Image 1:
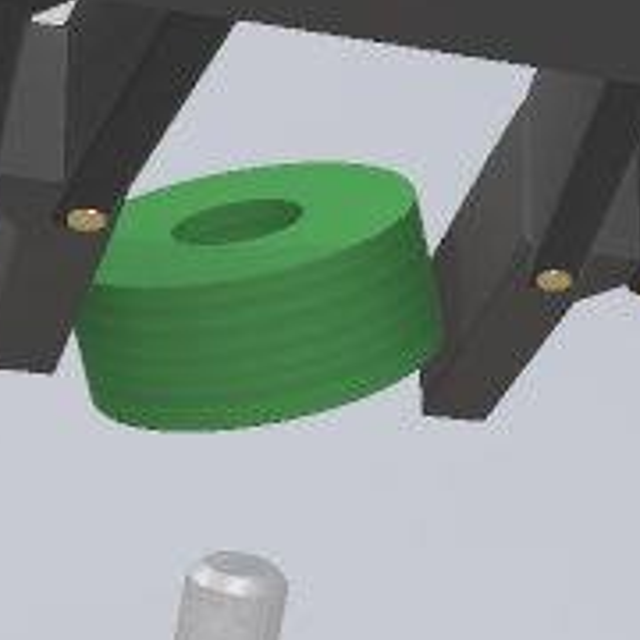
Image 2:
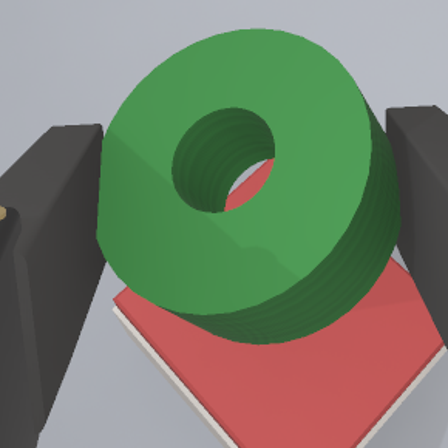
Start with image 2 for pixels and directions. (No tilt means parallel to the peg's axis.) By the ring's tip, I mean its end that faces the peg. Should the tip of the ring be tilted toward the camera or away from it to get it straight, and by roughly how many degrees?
Toward the camera, 2°
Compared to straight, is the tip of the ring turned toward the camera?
No
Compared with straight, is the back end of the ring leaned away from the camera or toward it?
Toward the camera
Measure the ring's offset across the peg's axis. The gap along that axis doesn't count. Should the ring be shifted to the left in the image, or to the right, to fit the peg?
It should be shifted to the right.
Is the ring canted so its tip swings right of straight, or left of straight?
Right
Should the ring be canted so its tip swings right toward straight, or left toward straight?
Left
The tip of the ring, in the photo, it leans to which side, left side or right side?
right
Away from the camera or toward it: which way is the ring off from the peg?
toward
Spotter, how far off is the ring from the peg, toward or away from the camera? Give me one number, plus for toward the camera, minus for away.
+6.3 mm
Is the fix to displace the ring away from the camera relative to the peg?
Yes
